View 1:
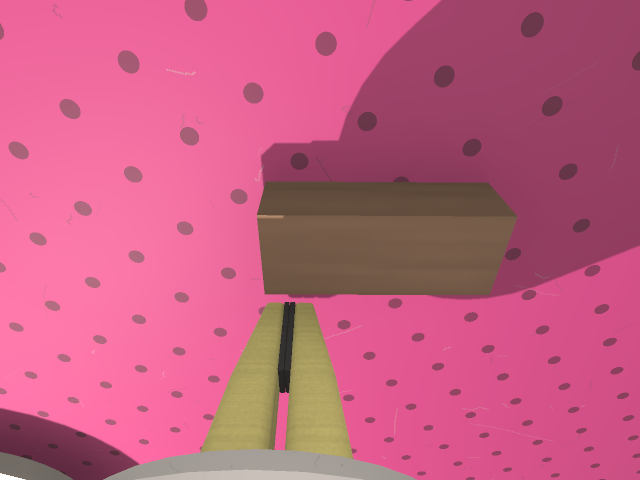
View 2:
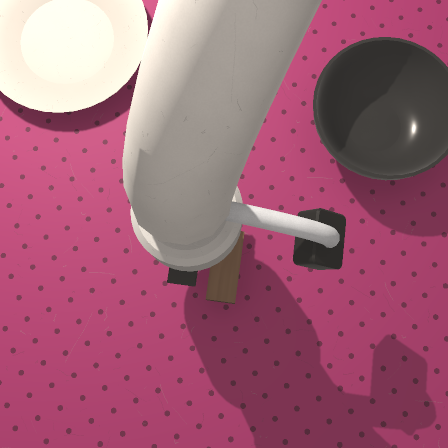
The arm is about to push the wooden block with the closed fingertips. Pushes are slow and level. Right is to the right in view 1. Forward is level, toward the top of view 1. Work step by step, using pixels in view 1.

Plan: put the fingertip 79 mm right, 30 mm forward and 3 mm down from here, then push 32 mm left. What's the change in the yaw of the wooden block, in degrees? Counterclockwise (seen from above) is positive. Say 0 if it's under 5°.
Center of mass: [377, 238]
Path: [557, 231] to [448, 231]
The line of the push goes through the center of mass.
That leaves almost no lever to turn it.
Answer: 0
